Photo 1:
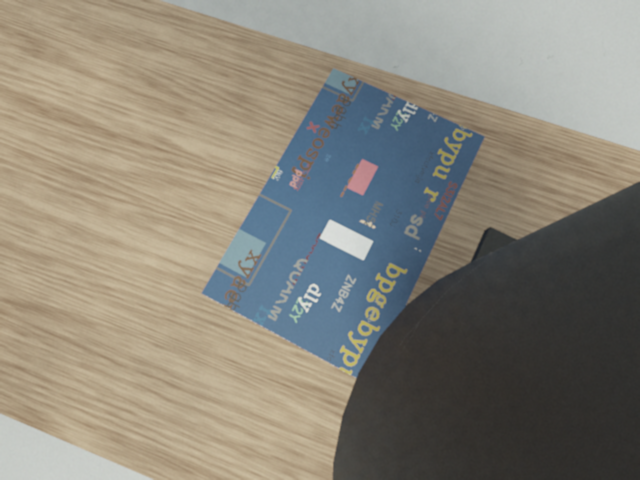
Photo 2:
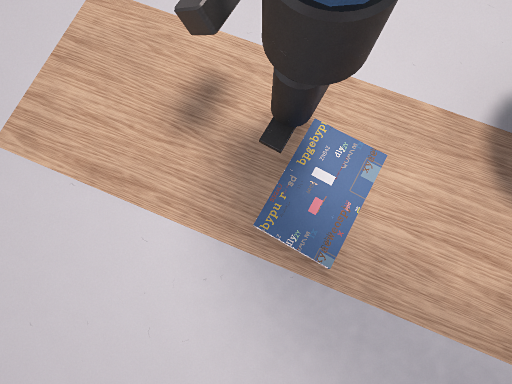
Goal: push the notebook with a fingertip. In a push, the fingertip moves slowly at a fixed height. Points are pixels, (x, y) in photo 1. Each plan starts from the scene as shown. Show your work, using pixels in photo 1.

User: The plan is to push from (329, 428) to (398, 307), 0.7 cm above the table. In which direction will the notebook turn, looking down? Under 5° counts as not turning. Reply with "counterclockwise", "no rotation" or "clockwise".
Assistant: Center of mass: (348, 214)
Looking along the push, its line passes 4.1 cm right of the center of mass.
Pushing on the right turns it counterclockwise.
Answer: counterclockwise

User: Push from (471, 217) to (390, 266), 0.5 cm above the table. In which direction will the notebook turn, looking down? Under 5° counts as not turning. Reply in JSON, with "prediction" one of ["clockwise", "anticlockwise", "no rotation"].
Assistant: Center of mass: (348, 214)
Looking along the push, its line passes 3.1 cm left of the center of mass.
Pushing on the left turns it clockwise.
Answer: {"prediction": "clockwise"}

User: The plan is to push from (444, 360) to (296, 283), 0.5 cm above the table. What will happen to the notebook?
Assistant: Center of mass: (348, 214)
Looking along the push, its line passes 4.0 cm left of the center of mass.
Pushing on the left turns it clockwise.
Answer: It slides, and turns clockwise by about 30° (seen from above).
